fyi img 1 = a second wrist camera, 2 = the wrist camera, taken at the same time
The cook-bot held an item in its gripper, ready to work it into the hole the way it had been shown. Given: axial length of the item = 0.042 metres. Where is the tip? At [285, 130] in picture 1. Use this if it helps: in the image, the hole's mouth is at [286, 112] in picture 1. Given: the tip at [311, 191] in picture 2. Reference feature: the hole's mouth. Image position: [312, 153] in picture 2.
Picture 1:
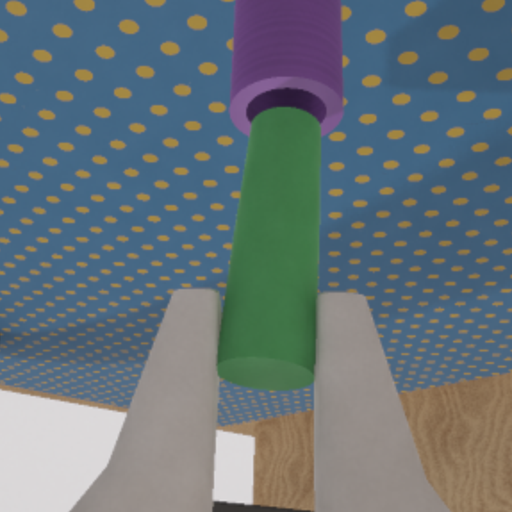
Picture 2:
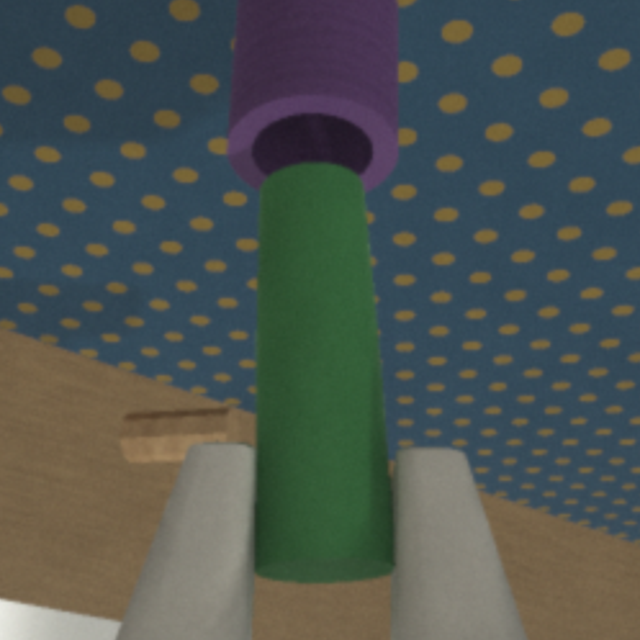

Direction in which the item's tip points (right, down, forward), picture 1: [0.11, -0.89, 0.45]
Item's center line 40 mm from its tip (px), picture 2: [324, 551]
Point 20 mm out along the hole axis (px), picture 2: [307, 312]
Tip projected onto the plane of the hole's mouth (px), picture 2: [312, 160]
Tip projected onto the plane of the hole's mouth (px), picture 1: [286, 108]
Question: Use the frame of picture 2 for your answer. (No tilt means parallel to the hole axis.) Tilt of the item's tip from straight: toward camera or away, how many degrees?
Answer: Toward, 4°
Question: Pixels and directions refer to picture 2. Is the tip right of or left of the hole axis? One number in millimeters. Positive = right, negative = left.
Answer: 0.1
